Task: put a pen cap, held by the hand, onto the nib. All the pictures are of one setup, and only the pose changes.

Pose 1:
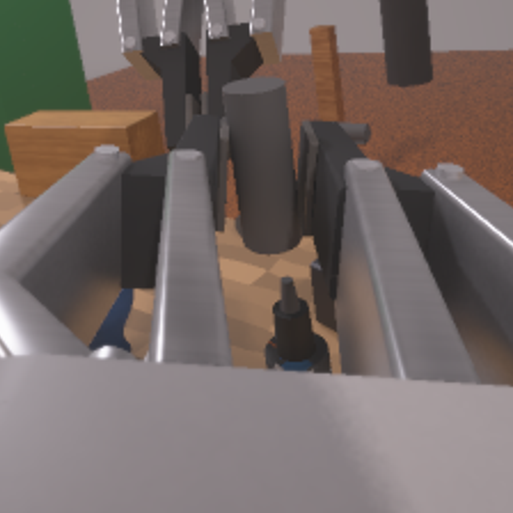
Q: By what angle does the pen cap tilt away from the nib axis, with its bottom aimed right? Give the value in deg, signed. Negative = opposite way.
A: -1
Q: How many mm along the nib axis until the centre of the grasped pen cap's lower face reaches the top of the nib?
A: 11.7 mm

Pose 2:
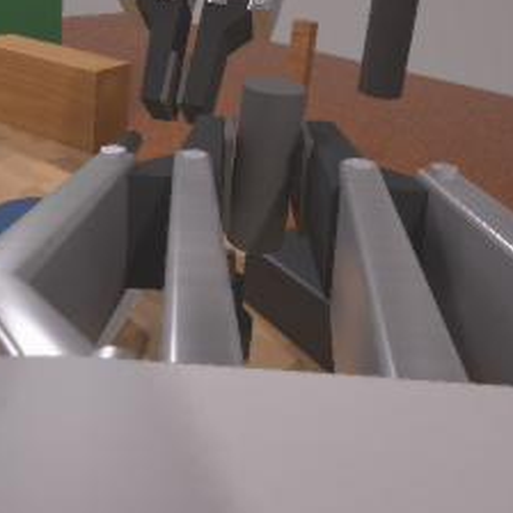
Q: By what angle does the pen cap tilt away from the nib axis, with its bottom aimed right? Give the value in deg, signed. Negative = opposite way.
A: 0
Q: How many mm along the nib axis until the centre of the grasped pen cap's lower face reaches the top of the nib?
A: 5.6 mm

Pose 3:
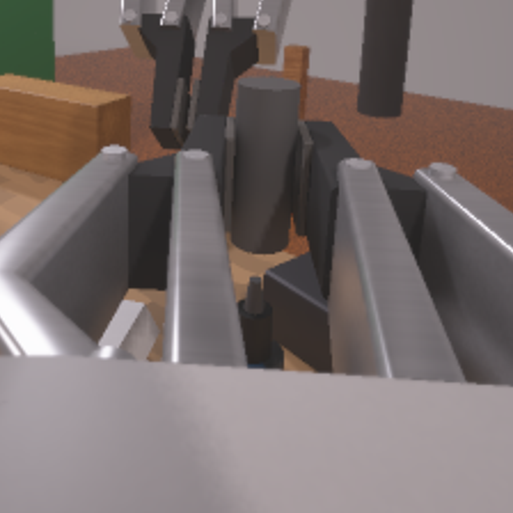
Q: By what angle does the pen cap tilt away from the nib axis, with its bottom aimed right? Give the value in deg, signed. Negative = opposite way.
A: 0
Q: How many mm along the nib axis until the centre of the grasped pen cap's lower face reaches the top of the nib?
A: 9.3 mm

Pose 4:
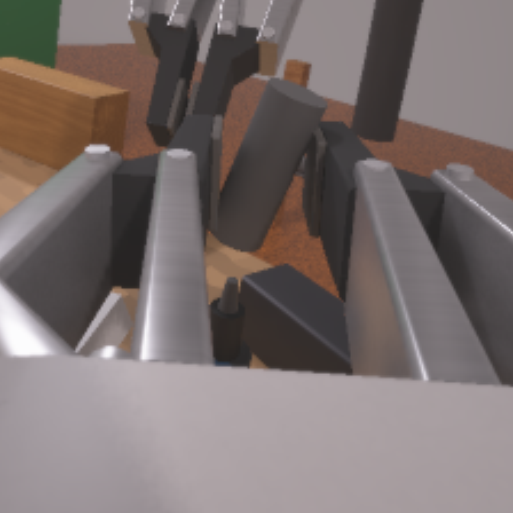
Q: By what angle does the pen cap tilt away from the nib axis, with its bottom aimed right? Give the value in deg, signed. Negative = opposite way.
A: -13
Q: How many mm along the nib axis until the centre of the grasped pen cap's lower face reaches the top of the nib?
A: 13.0 mm

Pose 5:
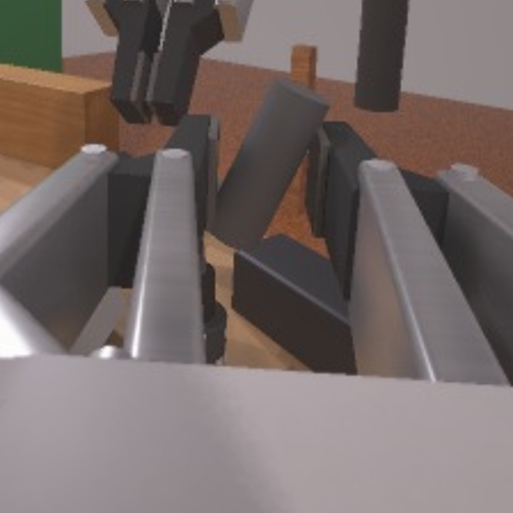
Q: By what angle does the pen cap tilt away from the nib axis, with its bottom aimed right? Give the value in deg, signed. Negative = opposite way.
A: -22
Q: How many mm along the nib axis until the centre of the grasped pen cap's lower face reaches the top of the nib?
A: 2.9 mm

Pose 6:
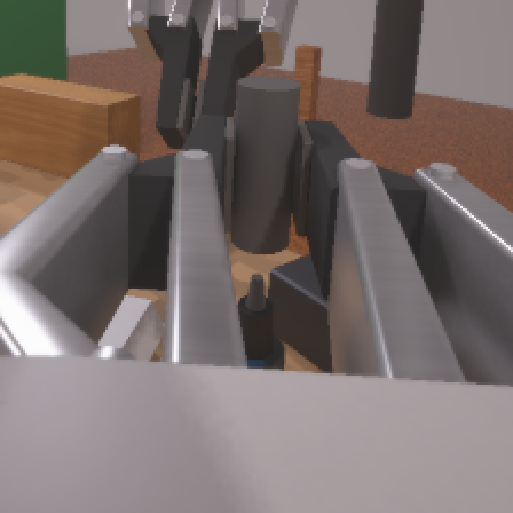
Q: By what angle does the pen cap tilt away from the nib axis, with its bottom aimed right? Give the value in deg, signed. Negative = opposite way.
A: 0
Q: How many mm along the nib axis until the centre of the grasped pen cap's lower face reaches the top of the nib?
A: 10.3 mm
